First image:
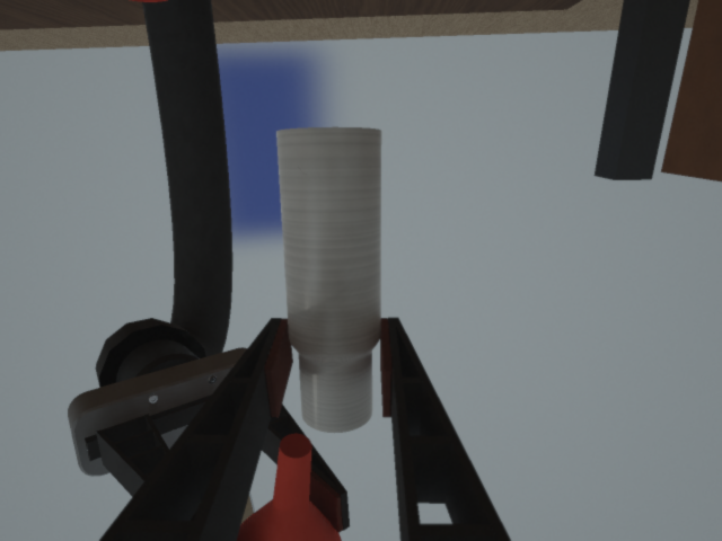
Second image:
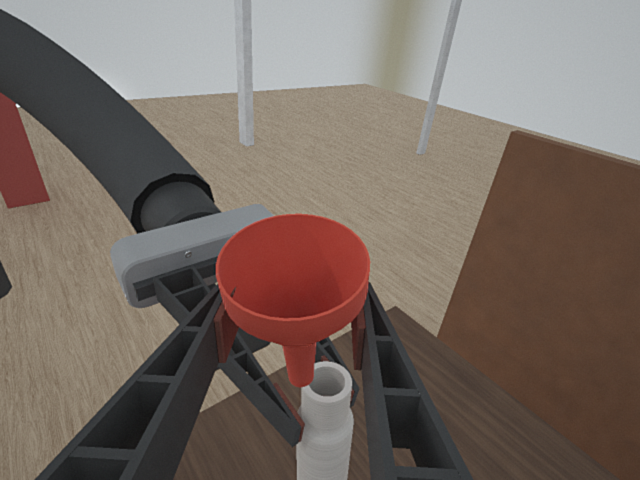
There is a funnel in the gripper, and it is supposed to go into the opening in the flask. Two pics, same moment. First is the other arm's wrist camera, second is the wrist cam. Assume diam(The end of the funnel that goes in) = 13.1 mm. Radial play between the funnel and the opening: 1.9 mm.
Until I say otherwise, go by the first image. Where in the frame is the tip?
[295, 445]

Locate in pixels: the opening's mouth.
[337, 411]

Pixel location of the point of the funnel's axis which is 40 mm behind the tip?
[288, 526]

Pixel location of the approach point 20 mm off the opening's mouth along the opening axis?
[338, 463]

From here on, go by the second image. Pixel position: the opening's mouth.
[326, 380]

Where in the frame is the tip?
[301, 375]

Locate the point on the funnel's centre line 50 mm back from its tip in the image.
[295, 295]

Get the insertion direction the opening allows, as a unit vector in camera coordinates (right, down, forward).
[-0.02, 0.87, 0.50]

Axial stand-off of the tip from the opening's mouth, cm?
1.28 cm

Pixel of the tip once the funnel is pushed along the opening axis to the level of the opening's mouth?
[301, 396]

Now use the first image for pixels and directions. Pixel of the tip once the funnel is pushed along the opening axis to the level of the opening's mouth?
[293, 411]

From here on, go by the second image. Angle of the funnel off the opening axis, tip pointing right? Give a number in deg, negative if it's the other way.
1.4

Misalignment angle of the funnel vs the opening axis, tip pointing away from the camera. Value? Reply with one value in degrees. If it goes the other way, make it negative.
11.4

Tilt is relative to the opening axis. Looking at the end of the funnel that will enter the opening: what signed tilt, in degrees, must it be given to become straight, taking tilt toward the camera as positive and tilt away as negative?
11.4°

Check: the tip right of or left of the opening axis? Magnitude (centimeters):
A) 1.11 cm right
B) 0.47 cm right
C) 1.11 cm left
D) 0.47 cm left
C

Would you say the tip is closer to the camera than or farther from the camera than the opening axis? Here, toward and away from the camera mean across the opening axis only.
closer

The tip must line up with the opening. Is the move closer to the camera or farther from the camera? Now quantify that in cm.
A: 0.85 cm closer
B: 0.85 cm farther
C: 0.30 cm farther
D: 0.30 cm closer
B

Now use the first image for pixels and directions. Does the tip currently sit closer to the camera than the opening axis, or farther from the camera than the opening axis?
farther

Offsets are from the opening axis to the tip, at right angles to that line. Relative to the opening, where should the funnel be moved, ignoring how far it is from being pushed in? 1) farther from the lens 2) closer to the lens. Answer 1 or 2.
2
